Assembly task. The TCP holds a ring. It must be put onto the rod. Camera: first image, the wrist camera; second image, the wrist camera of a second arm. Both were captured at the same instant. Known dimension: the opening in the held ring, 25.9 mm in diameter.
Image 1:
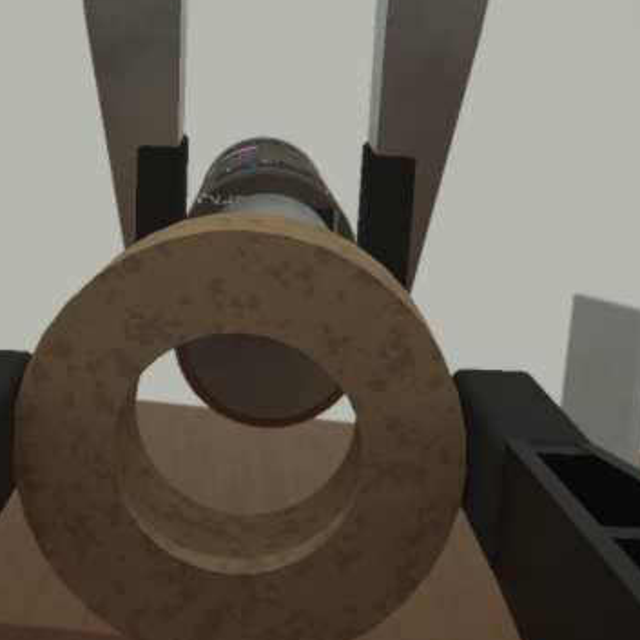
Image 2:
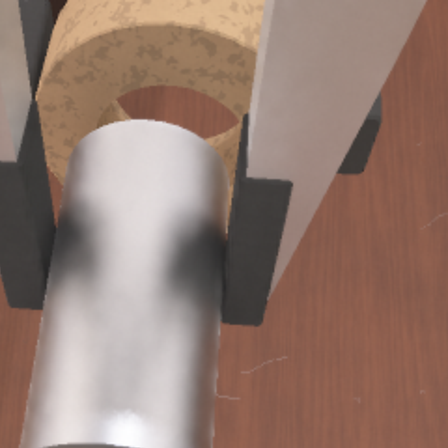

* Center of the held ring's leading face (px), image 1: x=245, y=409
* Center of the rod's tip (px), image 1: x=270, y=338
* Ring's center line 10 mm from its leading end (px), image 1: x=239, y=439
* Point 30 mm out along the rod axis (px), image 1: x=274, y=419
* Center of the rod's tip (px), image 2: x=148, y=173
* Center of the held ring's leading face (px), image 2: x=171, y=148
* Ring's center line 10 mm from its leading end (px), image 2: x=179, y=103
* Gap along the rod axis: 10.7 mm
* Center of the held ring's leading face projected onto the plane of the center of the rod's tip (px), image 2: x=166, y=200
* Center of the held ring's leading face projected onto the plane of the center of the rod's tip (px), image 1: x=246, y=382
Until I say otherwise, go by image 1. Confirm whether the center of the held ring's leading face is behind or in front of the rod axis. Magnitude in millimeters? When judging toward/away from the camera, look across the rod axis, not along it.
Behind, 5.7 mm
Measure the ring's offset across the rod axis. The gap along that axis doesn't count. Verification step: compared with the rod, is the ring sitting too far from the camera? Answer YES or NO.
YES
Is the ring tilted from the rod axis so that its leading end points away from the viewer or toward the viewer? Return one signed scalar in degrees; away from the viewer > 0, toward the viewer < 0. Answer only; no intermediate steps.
0.5
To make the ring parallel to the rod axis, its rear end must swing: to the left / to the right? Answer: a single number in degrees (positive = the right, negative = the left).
2.9
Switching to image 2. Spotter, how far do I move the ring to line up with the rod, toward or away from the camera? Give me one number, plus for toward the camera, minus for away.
+5.6 mm
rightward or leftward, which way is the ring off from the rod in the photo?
rightward
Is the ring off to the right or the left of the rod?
It's off to the right.
